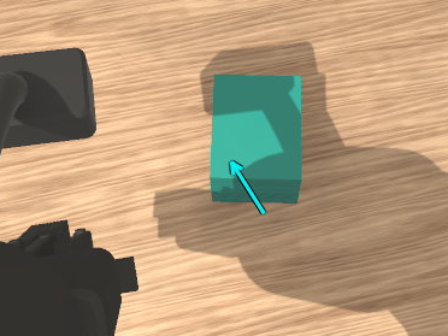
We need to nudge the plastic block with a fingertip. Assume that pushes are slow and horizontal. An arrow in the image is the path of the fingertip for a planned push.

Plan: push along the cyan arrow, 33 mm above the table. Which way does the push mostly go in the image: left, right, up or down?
up

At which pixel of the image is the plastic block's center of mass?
(256, 139)

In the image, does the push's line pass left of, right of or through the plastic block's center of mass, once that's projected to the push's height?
Left of it

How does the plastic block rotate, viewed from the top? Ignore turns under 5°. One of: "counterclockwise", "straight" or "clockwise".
clockwise
